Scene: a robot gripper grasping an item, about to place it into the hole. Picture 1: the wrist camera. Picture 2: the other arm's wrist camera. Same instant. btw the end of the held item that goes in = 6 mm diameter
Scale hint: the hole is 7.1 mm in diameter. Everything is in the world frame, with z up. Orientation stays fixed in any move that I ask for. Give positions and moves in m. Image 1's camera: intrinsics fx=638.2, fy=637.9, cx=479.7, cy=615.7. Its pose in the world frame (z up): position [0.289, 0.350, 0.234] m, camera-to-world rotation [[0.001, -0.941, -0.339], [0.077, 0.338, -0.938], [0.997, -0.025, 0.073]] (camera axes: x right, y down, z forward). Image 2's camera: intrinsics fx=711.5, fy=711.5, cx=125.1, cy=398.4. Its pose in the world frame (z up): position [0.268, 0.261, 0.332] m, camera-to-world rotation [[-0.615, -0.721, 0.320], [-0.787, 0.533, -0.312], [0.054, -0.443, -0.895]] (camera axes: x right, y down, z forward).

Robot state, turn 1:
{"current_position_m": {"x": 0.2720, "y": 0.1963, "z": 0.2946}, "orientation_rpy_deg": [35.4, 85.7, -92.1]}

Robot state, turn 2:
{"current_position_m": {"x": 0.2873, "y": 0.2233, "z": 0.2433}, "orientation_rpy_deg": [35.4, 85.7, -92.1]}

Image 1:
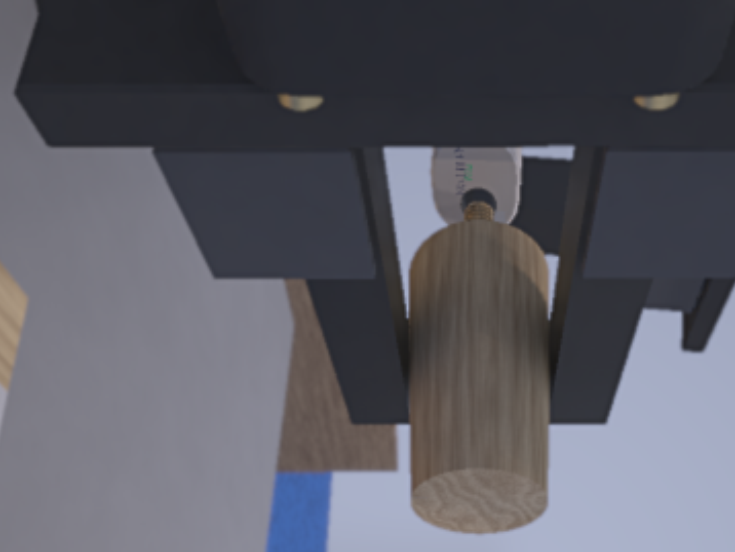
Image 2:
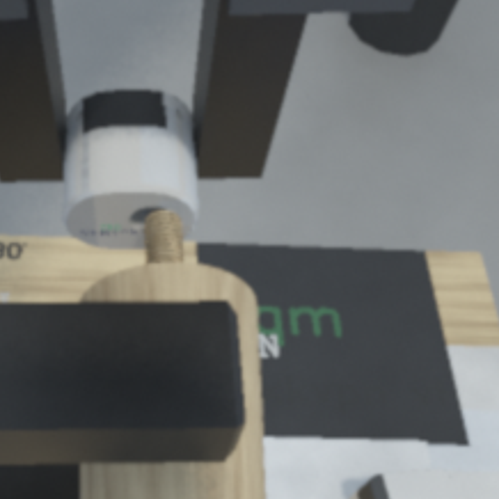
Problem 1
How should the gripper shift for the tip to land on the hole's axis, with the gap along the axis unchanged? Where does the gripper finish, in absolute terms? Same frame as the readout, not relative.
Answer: {"x": 0.2884, "y": 0.2247, "z": 0.2431}
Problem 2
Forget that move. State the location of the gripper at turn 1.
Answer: {"x": 0.2720, "y": 0.1963, "z": 0.2946}
